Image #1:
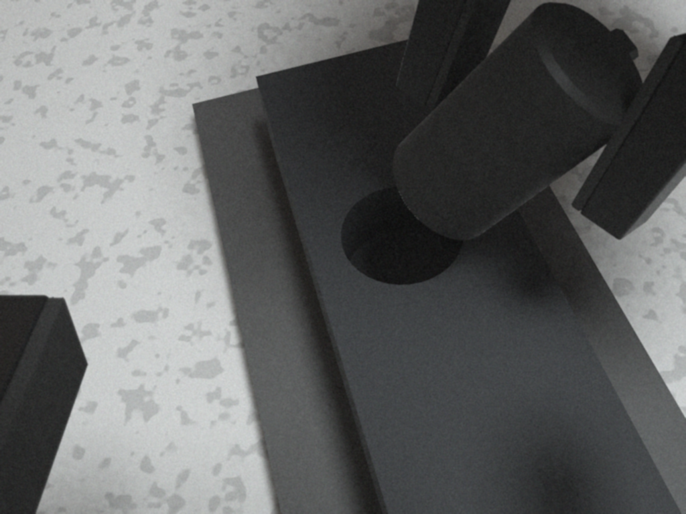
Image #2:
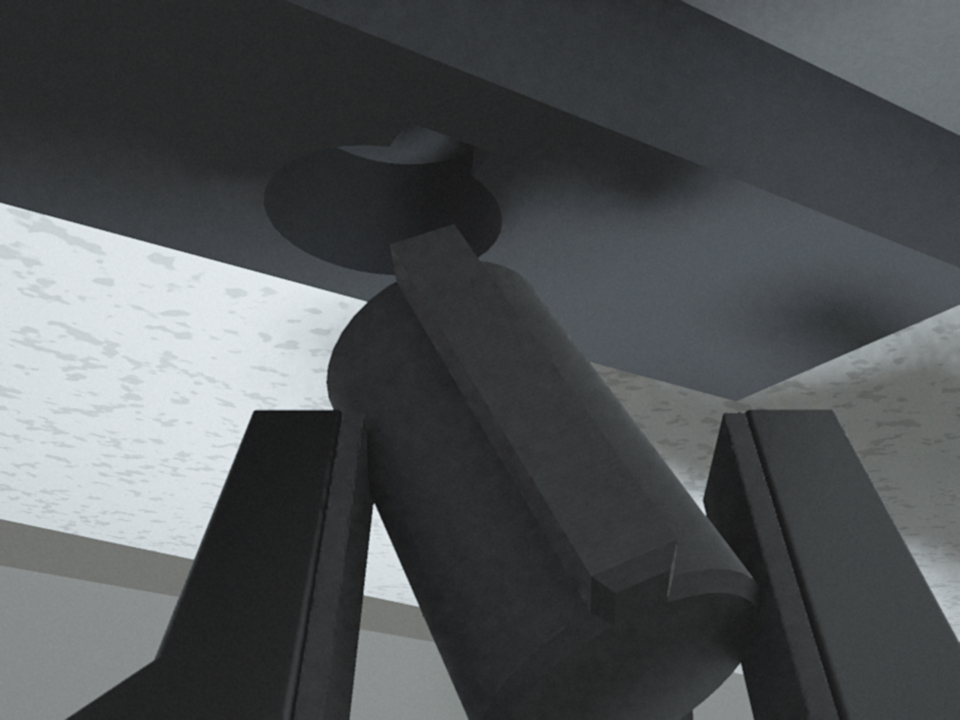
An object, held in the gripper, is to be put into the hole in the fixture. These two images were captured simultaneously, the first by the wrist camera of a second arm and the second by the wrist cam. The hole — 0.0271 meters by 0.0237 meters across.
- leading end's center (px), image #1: x=440, y=188
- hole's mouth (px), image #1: x=401, y=233
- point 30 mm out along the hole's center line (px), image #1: x=399, y=121
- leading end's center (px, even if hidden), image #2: x=436, y=351
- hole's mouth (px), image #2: x=384, y=218
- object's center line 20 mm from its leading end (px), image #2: x=532, y=515
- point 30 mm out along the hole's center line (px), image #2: x=353, y=512
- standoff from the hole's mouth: 16 mm
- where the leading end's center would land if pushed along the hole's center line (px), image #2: x=446, y=202
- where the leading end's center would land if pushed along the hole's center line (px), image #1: x=437, y=241

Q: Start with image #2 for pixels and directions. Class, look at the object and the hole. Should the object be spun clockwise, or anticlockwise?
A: clockwise

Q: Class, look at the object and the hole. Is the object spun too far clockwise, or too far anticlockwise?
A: anticlockwise

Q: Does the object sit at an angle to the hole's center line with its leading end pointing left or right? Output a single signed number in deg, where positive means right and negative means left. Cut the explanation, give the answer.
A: -23

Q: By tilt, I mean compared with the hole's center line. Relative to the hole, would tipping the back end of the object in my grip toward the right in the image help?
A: No

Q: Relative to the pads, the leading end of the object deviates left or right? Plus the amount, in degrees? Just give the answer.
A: 23° left

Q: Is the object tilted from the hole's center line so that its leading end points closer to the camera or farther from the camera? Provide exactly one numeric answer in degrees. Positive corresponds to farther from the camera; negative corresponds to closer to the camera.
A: 27

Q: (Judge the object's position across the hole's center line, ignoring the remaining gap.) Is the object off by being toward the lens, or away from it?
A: Toward the lens, 4 mm.

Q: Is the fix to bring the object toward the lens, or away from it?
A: Away from the lens, 4 mm.
